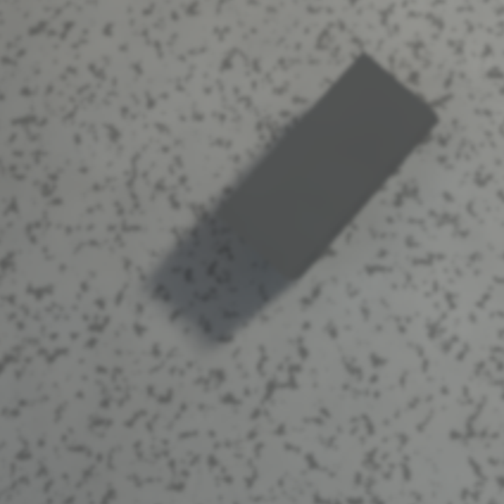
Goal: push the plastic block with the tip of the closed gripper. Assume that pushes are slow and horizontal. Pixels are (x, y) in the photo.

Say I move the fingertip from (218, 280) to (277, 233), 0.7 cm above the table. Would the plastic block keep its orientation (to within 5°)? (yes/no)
yes
